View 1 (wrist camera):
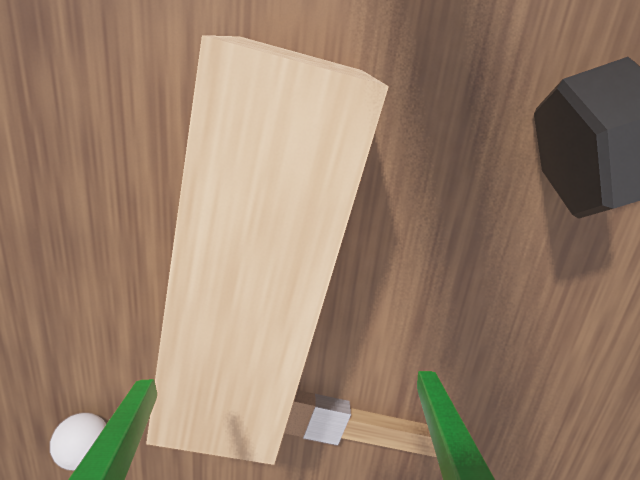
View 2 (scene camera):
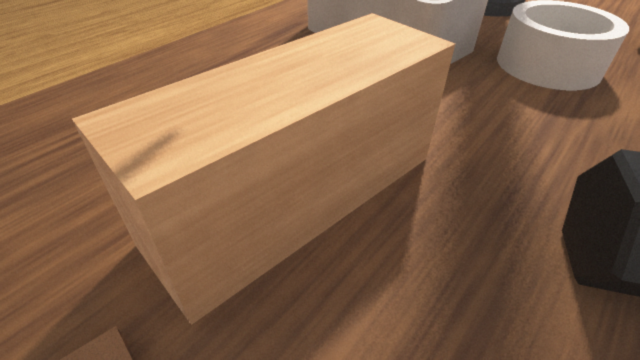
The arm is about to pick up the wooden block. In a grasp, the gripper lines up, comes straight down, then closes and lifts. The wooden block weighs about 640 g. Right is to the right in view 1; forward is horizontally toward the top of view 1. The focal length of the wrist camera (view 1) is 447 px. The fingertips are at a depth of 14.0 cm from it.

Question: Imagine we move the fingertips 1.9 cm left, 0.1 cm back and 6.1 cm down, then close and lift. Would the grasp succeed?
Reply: Yes

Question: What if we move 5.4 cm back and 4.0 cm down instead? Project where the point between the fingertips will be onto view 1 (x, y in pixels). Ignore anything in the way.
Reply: (294, 415)

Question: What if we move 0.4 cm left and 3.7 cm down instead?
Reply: (281, 316)

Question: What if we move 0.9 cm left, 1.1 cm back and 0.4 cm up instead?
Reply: (258, 418)
